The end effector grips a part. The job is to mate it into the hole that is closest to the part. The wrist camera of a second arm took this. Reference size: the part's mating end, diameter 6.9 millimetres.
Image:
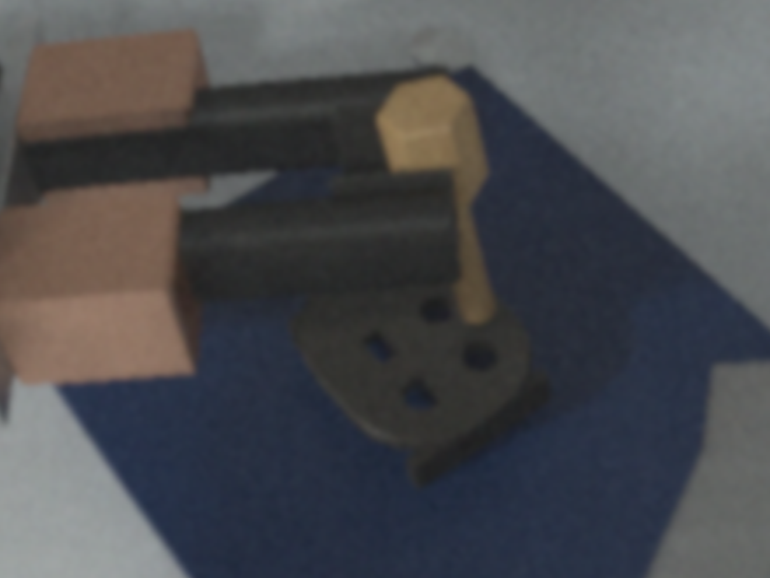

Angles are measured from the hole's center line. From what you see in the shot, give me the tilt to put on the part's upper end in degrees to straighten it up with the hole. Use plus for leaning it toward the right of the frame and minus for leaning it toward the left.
5°
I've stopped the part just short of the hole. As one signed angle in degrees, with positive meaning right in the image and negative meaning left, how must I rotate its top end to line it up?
5°
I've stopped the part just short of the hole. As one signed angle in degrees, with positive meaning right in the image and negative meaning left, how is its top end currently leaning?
-5°
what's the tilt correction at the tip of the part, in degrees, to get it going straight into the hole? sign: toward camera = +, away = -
-4°
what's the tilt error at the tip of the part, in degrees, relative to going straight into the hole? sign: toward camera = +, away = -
+4°
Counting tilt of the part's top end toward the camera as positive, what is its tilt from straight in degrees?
-4°
